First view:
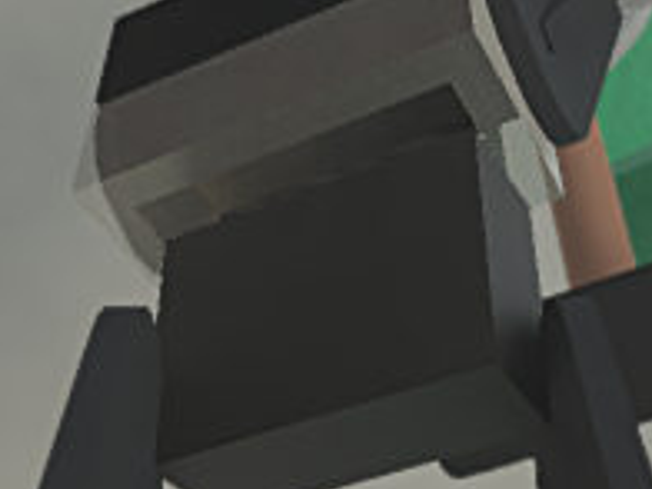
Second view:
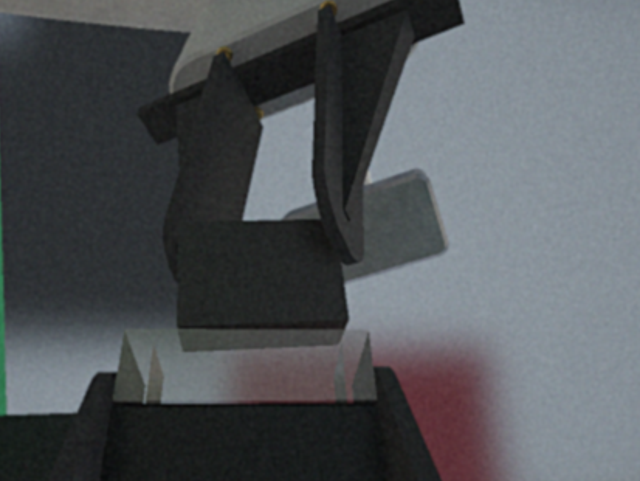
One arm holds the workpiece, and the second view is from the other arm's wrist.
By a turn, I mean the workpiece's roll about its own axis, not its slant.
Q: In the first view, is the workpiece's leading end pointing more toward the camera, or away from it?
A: Away
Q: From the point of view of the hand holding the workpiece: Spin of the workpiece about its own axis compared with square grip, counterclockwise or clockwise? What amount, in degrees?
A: Counterclockwise, 28.6 degrees
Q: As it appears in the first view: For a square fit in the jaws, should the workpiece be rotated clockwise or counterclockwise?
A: Clockwise
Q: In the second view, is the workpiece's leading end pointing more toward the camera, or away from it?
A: Toward
